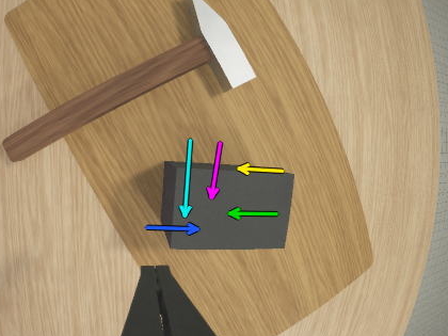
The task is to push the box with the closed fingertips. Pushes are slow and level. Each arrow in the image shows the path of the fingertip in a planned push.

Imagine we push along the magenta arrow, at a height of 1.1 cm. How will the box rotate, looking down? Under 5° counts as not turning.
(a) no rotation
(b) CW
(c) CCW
a
